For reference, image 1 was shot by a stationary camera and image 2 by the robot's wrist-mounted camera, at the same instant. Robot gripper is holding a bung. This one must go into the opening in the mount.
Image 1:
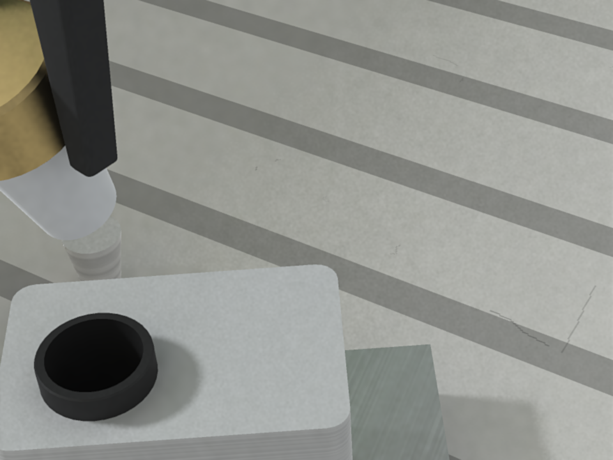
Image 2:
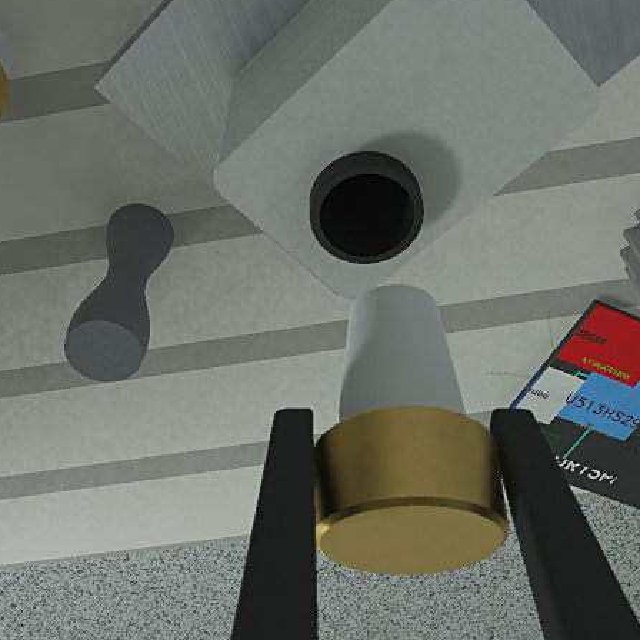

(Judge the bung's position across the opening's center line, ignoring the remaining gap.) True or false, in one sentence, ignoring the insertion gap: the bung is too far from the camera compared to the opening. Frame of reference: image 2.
False, it is not too far from the camera.

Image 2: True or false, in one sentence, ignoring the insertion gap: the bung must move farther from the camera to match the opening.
True, it must move farther from the camera.

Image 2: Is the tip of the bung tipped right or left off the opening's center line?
Right

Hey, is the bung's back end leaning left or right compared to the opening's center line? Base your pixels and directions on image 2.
Left

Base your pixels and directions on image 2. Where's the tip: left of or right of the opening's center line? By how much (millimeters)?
Right, 2.6 mm

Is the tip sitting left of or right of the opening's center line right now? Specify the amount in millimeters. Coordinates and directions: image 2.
Right, 2.6 mm

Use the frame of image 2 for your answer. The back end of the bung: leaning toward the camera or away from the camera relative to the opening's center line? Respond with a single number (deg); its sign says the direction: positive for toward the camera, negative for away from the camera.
-17.7

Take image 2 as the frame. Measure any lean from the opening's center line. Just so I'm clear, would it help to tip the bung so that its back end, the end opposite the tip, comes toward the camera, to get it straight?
Yes
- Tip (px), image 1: (77, 205)
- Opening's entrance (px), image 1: (93, 354)
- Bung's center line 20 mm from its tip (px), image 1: (35, 146)
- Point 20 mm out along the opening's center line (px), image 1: (78, 291)
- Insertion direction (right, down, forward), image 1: [0.05, 0.74, 0.67]
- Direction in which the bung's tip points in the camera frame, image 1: [0.26, 0.55, 0.79]
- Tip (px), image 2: (393, 311)
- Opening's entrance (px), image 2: (366, 216)
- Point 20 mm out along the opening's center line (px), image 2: (373, 261)
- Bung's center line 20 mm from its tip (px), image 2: (400, 402)
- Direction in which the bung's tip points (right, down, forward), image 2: [0.01, -0.78, 0.62]
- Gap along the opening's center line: 43.5 mm
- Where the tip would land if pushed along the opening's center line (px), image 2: (376, 204)
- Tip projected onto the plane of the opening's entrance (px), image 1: (110, 350)

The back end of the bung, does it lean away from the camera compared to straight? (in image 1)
No

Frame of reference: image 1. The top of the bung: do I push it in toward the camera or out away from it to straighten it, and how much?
Out away from the camera, 9.3 degrees

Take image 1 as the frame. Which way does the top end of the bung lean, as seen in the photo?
Left

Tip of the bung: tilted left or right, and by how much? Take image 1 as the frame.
Right by 15.6°
